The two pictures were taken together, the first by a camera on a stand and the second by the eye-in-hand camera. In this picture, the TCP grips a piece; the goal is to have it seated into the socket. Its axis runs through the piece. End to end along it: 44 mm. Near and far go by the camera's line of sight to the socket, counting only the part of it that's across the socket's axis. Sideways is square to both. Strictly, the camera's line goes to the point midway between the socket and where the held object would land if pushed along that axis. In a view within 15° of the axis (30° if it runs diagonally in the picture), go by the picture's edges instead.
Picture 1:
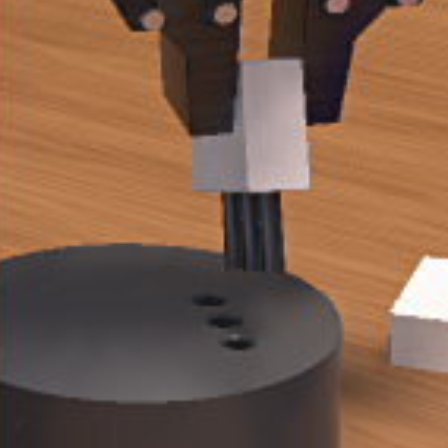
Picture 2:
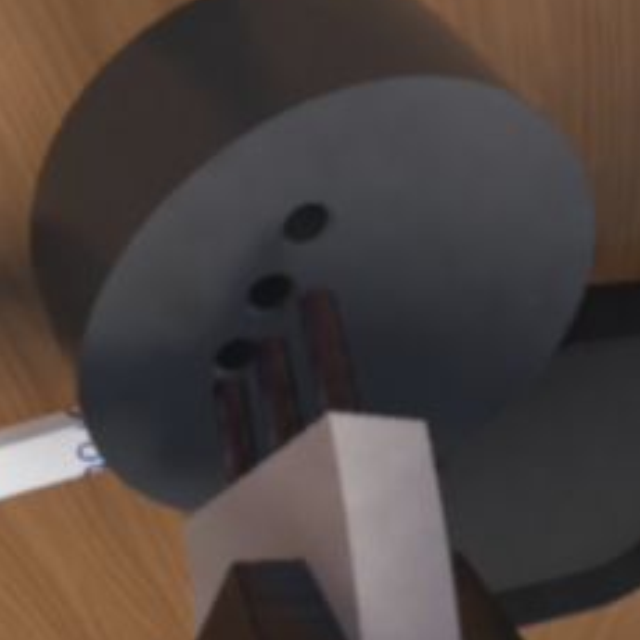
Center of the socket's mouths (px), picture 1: (223, 320)
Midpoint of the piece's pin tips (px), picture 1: (255, 270)
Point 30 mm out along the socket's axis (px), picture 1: (223, 189)
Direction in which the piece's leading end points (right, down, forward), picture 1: [0.05, 1.00, -0.06]
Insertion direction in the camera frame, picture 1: [0.06, 0.96, 0.27]
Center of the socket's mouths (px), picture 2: (271, 295)
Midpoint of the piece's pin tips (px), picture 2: (269, 344)
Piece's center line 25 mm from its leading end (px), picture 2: (302, 541)
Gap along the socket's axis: 11.6 mm
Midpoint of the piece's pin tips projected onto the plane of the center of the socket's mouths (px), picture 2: (236, 282)
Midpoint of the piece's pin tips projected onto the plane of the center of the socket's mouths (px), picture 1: (254, 320)
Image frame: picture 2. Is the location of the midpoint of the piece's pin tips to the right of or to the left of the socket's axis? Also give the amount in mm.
Left, 3.4 mm
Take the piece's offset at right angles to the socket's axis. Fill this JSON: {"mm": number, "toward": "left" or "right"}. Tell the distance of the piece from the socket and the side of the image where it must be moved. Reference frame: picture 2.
{"mm": 3.4, "toward": "right"}
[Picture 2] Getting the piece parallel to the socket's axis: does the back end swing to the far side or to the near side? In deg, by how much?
Near side, 12.6°
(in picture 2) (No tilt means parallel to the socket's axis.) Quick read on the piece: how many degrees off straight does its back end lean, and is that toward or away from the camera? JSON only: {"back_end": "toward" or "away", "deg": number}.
{"back_end": "away", "deg": 12.6}
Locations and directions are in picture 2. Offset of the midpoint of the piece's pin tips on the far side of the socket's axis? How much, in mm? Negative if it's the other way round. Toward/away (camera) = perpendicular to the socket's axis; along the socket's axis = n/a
-5.6
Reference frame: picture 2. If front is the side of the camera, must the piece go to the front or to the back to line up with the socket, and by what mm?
To the back, 5.6 mm.
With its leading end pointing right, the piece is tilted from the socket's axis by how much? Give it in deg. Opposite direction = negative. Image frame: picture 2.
14.9
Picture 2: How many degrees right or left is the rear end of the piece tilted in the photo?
14.9° left.
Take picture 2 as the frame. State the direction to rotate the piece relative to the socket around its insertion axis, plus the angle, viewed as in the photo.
clockwise, 4.0°
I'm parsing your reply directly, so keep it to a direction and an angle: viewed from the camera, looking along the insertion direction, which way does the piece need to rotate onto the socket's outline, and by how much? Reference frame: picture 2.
clockwise 4.0°
